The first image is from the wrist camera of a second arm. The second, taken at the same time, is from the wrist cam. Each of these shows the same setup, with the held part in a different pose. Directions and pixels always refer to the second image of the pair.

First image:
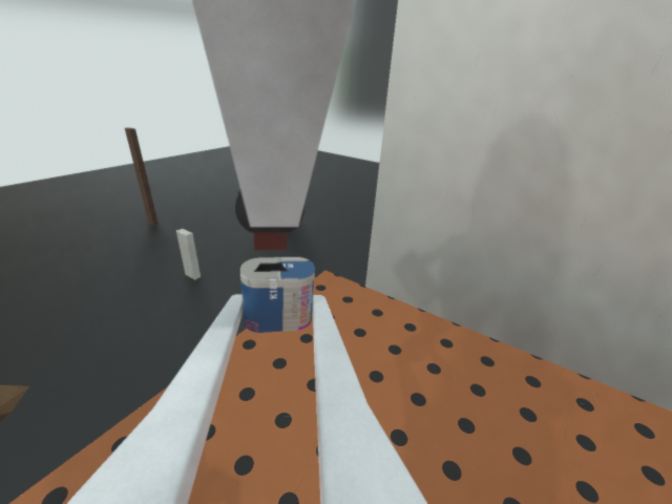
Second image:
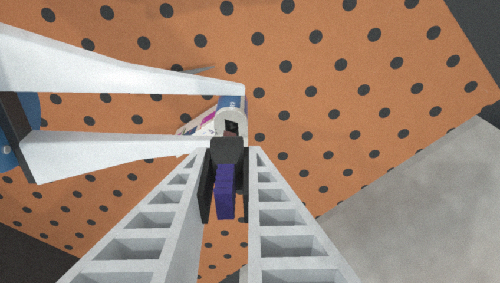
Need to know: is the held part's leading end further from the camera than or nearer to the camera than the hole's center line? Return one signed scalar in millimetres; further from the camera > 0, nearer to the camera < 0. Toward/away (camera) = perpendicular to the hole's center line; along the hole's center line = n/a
0
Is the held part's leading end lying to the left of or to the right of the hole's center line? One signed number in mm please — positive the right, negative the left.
0
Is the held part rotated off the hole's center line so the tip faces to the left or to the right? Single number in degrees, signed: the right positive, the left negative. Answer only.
0

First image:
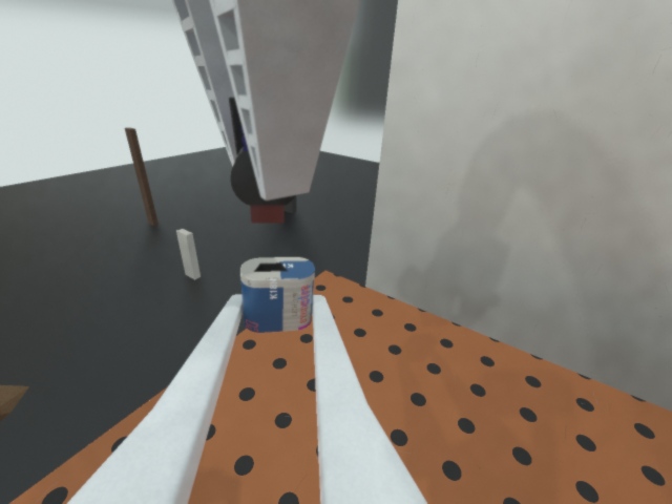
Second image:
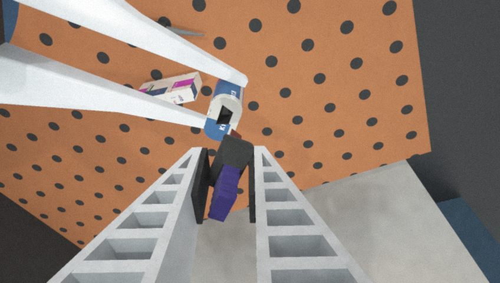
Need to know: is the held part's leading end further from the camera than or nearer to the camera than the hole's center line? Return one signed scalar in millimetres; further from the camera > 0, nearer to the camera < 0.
0
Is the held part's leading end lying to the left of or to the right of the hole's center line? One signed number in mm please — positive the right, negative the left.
6
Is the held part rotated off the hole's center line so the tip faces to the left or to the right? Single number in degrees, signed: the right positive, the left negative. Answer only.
2

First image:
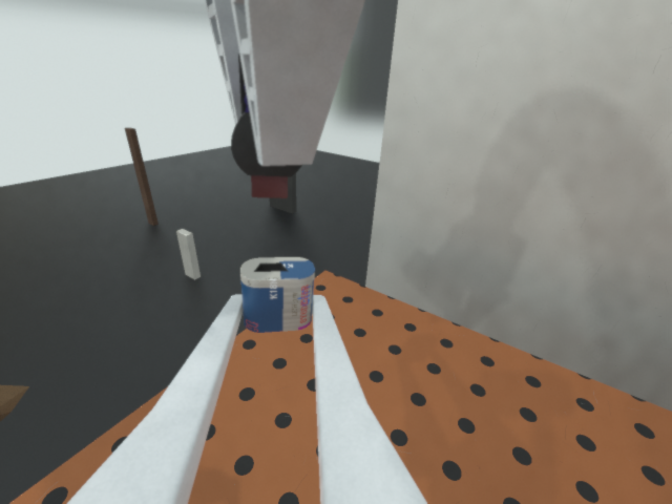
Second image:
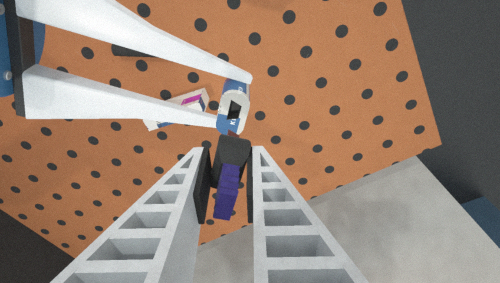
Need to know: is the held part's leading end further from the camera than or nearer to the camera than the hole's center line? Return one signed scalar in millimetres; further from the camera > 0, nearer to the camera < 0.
0
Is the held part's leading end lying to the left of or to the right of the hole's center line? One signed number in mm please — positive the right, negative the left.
0
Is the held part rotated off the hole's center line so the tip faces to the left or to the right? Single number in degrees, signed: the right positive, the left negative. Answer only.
0

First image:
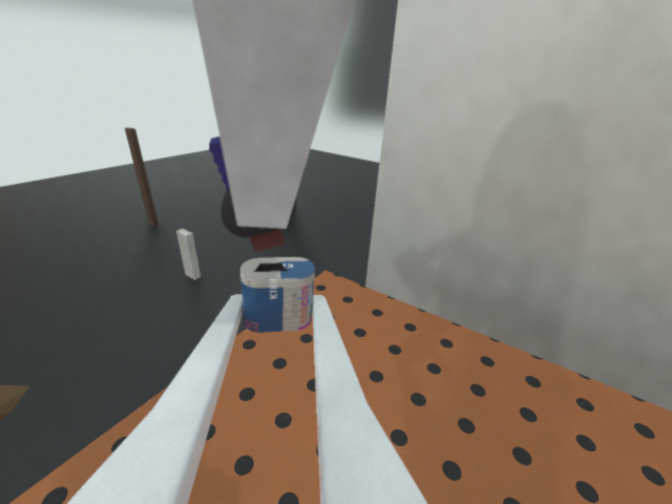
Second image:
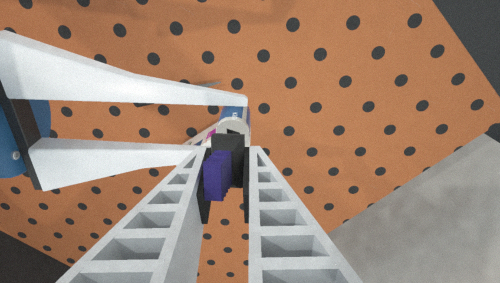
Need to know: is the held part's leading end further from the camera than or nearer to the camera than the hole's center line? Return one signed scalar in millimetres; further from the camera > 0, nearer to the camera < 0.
0
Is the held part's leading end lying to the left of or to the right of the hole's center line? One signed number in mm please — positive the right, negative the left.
2
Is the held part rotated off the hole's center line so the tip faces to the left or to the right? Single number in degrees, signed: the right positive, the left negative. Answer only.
9
